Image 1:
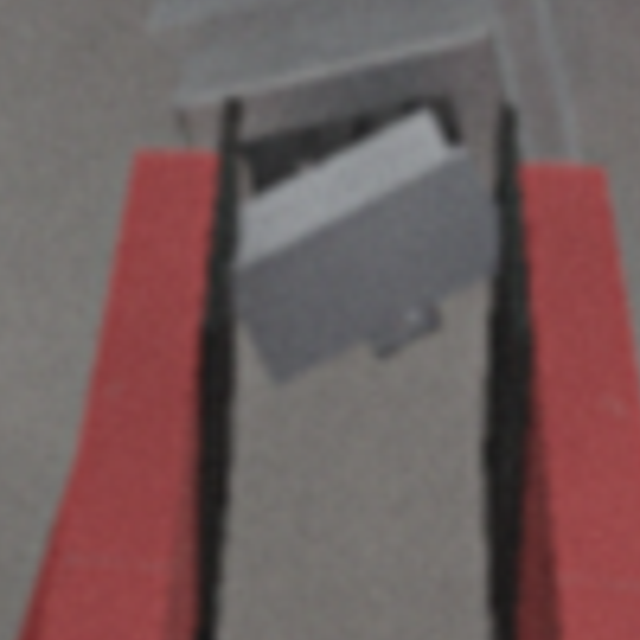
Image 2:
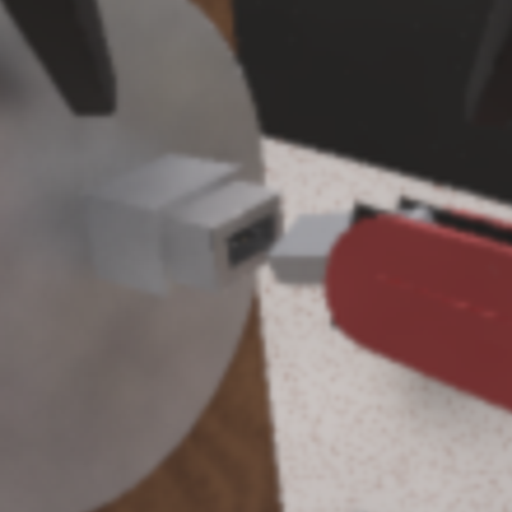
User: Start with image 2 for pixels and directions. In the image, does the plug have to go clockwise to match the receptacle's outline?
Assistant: Yes.
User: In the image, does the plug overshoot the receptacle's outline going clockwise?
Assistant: No.
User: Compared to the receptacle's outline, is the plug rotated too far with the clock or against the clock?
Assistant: against
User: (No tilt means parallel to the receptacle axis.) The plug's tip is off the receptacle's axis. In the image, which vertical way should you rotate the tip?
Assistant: Up
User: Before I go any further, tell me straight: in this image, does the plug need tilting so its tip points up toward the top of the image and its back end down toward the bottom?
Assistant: Yes
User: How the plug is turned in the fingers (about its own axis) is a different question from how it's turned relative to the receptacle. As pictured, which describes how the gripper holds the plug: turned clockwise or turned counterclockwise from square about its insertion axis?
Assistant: It's held turned counterclockwise from square.
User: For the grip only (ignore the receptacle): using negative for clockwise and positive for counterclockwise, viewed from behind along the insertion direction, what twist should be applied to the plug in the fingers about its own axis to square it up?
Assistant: -30°
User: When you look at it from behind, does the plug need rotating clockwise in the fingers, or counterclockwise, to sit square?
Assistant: clockwise
